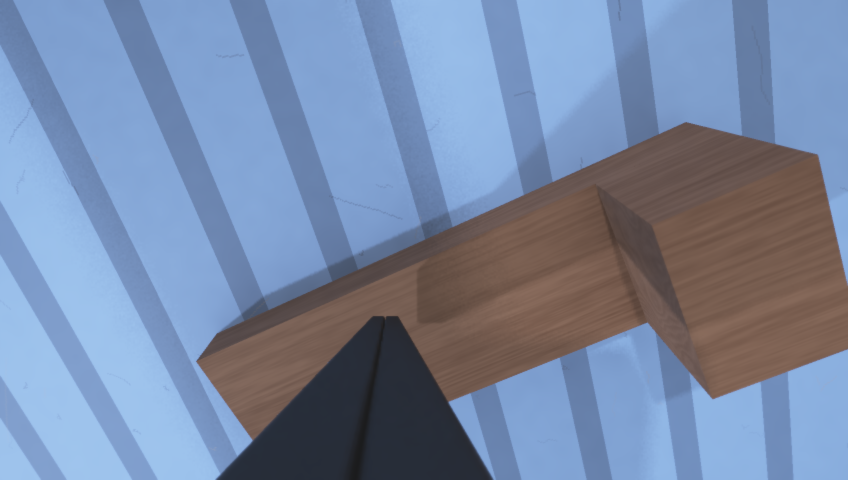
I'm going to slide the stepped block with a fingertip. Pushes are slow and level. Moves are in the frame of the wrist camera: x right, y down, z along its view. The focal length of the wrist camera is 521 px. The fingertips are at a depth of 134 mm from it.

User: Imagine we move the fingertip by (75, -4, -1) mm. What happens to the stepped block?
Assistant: It slides along with almost no turn.
